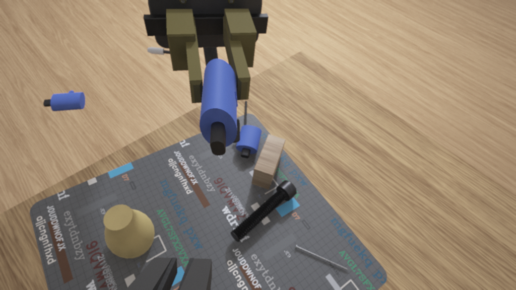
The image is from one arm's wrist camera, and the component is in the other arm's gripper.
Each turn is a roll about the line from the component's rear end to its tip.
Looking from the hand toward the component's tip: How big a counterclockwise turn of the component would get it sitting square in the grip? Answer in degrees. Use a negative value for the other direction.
8
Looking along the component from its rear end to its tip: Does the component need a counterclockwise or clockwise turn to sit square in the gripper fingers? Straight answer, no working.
counterclockwise
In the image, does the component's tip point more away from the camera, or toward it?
toward
